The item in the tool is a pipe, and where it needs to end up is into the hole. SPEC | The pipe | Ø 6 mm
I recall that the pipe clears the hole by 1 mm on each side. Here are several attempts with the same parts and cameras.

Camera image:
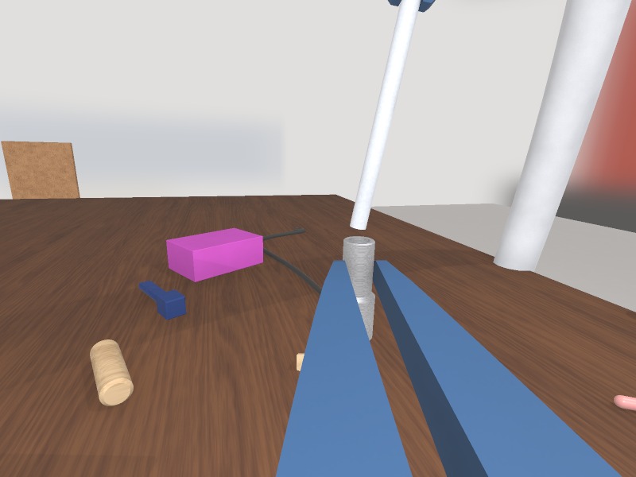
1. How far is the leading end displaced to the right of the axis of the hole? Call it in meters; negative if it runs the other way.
-0.0009
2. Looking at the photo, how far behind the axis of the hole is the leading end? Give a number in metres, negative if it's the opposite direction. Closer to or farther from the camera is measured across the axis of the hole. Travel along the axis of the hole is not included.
-0.0024
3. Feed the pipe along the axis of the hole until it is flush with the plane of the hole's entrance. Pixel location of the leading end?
[356, 241]

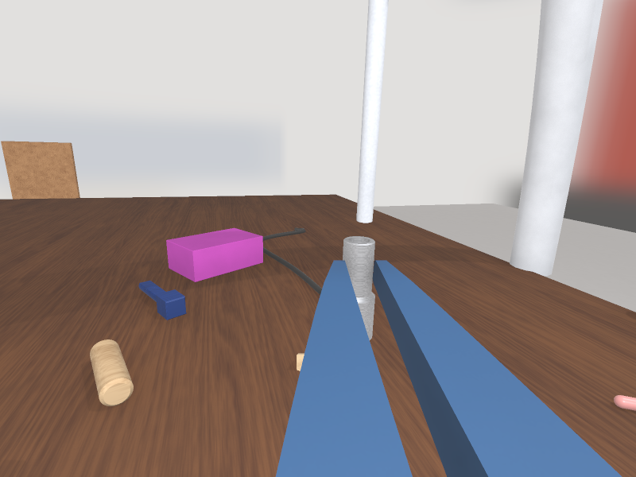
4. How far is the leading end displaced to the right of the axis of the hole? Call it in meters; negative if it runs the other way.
+0.0015
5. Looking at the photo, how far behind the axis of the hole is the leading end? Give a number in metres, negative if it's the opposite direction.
+0.0007
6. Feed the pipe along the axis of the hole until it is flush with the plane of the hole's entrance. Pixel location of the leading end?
[363, 239]

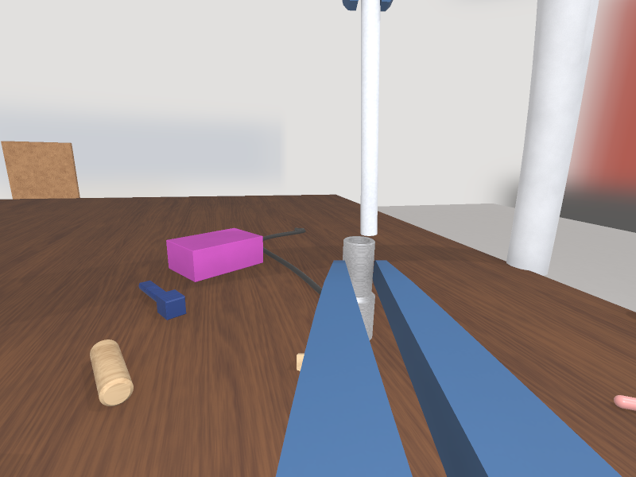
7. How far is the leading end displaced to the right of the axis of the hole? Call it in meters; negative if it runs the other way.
+0.0034
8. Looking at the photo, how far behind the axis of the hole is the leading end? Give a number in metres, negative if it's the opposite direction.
-0.0026
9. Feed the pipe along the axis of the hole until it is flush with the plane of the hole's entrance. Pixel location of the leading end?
[368, 242]
